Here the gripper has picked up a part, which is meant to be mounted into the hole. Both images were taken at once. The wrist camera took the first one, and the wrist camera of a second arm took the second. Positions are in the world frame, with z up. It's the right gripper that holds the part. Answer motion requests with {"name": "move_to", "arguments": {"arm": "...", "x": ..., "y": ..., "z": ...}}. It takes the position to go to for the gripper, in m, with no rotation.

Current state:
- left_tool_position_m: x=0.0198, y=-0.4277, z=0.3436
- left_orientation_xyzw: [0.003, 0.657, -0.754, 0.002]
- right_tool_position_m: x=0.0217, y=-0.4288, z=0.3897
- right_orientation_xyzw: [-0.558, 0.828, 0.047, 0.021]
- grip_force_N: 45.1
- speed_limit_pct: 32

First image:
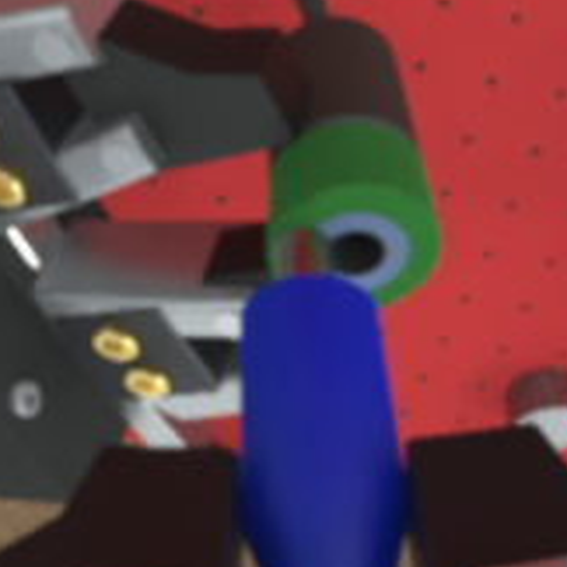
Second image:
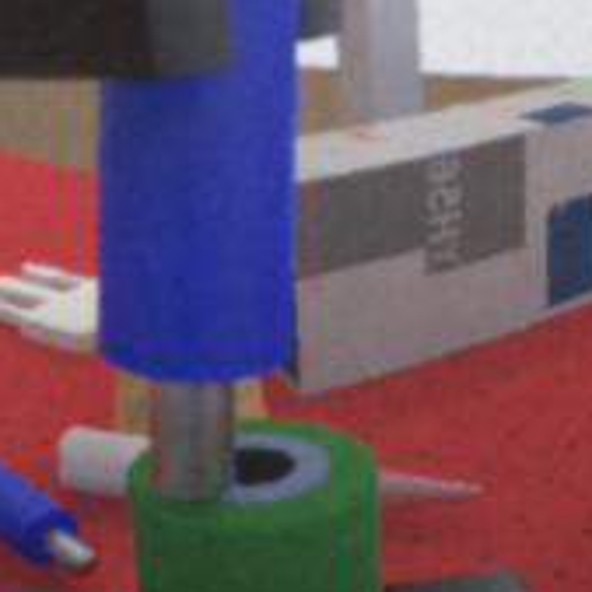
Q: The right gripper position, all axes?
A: x=0.0217, y=-0.4288, z=0.3897

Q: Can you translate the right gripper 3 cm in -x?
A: {"name": "move_to", "arguments": {"arm": "right", "x": -0.0083, "y": -0.4288, "z": 0.3897}}
